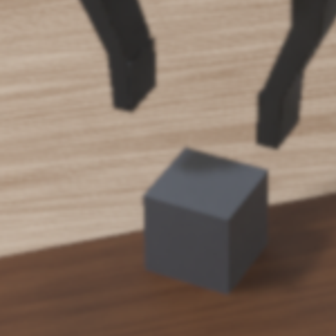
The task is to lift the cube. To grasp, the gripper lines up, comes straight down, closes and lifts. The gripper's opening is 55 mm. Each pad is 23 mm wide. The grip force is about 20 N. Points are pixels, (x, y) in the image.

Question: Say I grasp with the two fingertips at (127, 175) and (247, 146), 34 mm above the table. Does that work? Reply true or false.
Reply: false
